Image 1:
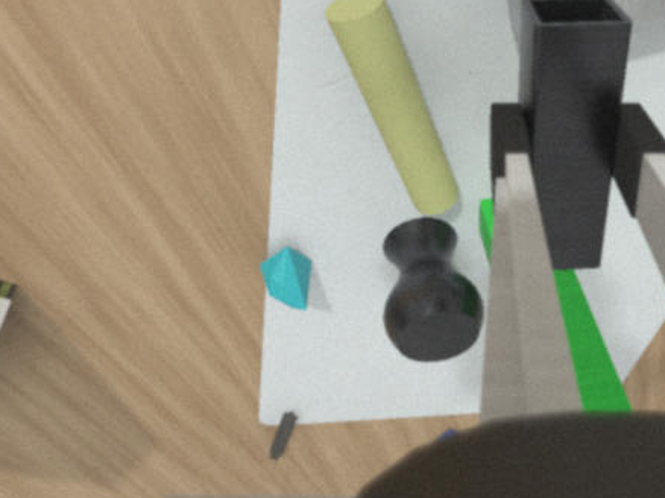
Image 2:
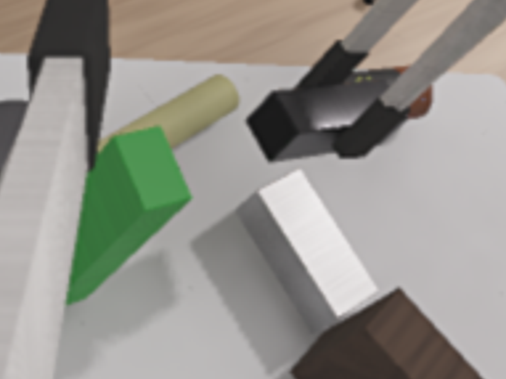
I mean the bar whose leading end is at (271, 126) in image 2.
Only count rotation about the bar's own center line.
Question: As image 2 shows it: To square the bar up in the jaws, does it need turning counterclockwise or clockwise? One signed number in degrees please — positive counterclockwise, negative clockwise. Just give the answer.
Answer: 4.2
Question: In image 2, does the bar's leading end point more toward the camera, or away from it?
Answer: Toward
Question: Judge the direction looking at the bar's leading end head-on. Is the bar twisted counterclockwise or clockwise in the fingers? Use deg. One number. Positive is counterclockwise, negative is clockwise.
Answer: -4.2
